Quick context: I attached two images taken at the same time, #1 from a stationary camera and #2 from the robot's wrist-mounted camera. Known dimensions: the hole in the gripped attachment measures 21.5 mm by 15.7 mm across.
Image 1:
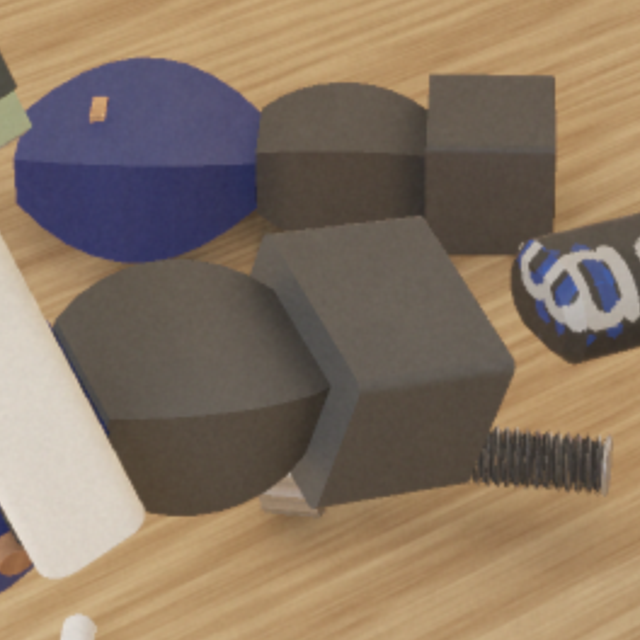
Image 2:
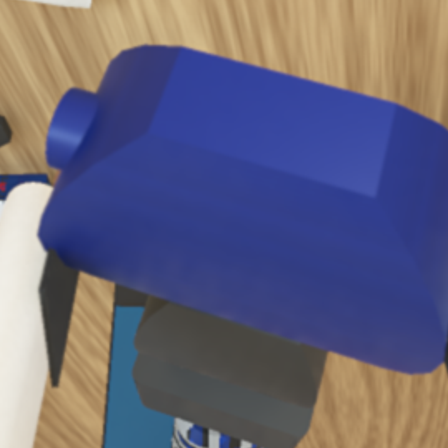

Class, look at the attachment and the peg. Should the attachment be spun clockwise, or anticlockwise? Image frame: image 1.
anticlockwise
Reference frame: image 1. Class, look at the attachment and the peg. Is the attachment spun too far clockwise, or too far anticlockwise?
clockwise
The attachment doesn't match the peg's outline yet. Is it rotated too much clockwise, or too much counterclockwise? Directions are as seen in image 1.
It's rotated too much clockwise.
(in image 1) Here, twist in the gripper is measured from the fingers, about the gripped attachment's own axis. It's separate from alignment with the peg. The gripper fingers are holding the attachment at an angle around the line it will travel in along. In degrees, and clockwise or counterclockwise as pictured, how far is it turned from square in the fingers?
18 degrees, clockwise
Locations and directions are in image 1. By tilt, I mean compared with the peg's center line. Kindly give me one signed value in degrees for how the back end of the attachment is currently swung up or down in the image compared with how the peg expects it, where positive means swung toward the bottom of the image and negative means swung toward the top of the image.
-5°
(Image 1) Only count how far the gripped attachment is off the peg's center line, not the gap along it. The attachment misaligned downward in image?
Yes
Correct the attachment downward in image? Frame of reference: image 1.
No
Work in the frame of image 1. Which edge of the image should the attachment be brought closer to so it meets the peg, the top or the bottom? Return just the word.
top
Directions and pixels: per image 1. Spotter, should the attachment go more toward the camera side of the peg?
Yes
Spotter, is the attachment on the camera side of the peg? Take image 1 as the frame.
No
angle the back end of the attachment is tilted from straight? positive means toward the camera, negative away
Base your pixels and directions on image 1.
+8°
